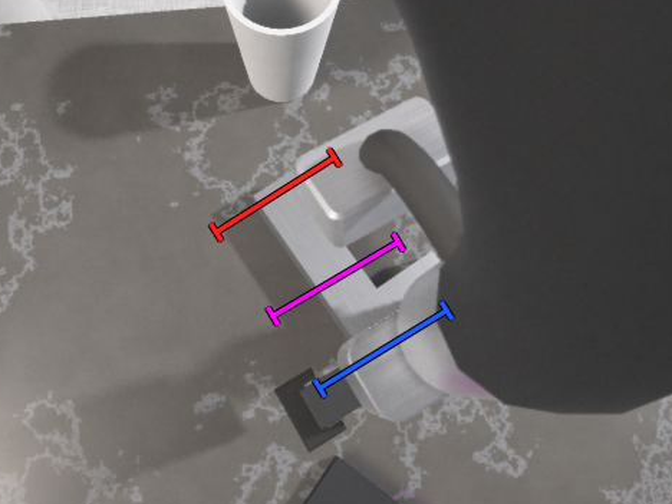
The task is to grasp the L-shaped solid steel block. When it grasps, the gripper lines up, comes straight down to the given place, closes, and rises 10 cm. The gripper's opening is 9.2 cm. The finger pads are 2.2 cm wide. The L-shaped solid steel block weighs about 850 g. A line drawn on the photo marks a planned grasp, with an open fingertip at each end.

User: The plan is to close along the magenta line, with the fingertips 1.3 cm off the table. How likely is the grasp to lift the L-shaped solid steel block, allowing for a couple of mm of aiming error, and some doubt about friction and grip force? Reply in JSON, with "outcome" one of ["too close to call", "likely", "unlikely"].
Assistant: {"outcome": "likely"}
